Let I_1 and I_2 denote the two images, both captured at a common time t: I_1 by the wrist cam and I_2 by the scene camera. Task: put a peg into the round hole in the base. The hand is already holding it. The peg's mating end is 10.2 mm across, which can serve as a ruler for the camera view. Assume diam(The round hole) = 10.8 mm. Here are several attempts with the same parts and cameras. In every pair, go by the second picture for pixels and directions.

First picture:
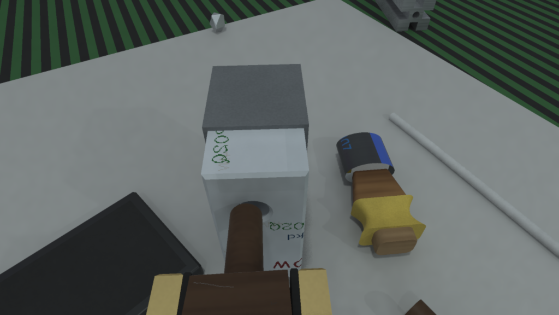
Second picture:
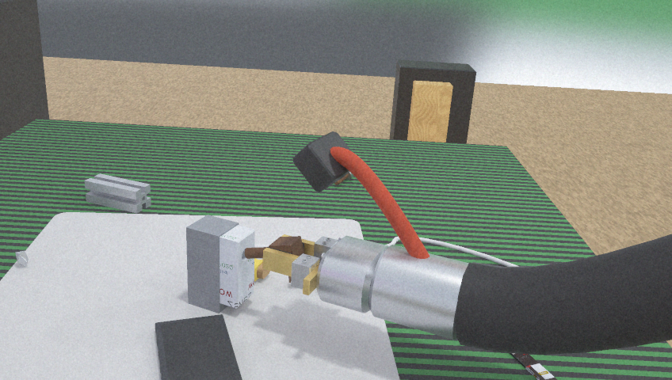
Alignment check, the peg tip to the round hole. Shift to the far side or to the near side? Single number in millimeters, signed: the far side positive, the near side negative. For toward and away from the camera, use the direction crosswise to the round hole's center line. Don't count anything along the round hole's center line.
3

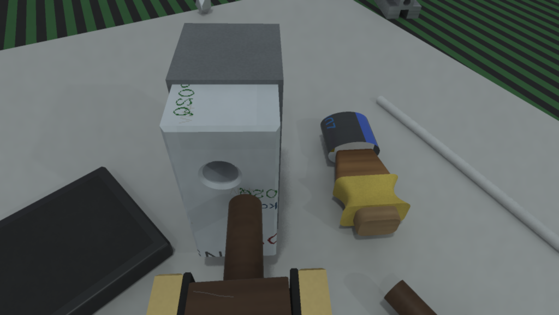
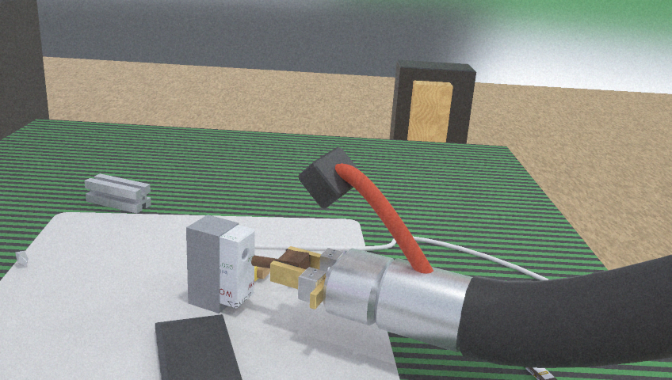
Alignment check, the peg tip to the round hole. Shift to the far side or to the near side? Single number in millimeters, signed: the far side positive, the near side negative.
-11

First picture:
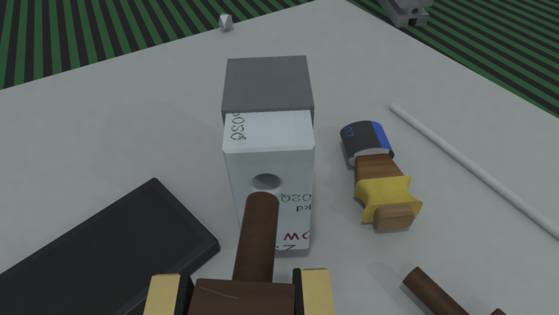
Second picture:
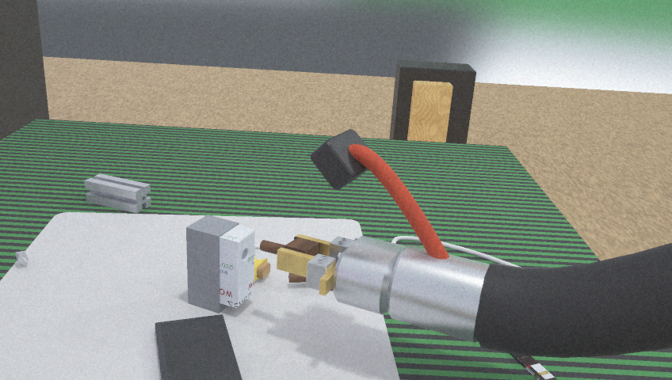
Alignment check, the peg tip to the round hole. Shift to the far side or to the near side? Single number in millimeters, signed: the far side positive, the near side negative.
8

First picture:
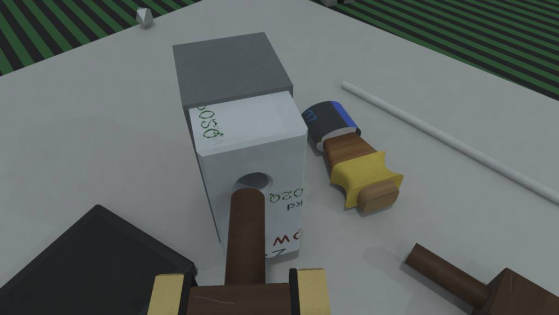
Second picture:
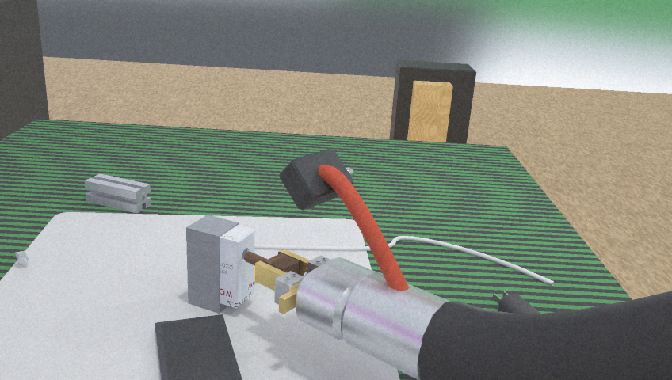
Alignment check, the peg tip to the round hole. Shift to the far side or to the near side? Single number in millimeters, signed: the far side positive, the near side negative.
2

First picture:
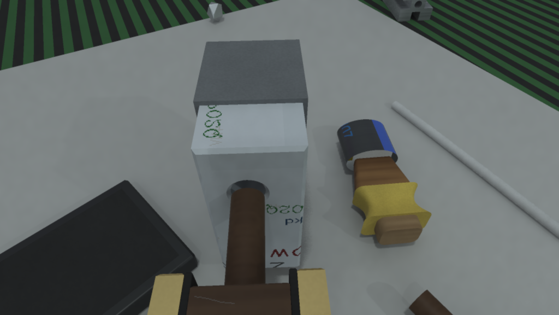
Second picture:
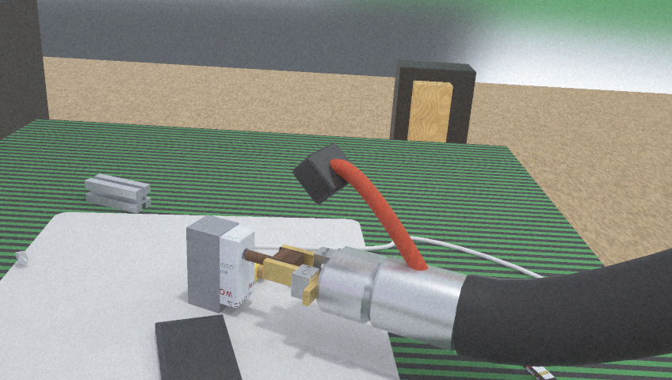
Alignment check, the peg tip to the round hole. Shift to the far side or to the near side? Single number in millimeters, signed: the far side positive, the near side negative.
0

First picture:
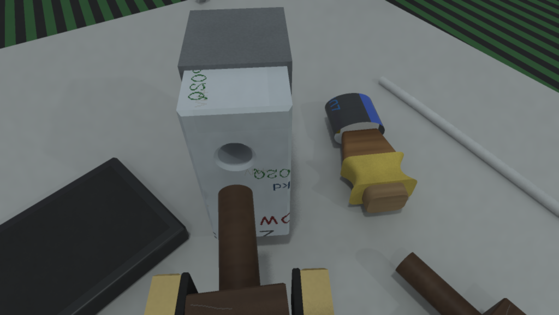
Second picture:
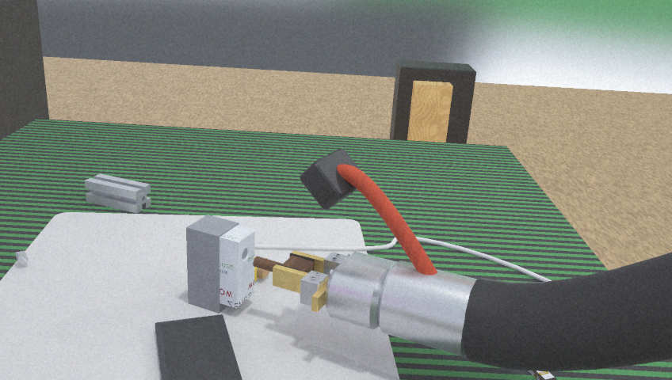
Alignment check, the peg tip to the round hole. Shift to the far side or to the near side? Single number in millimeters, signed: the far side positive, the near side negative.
-2
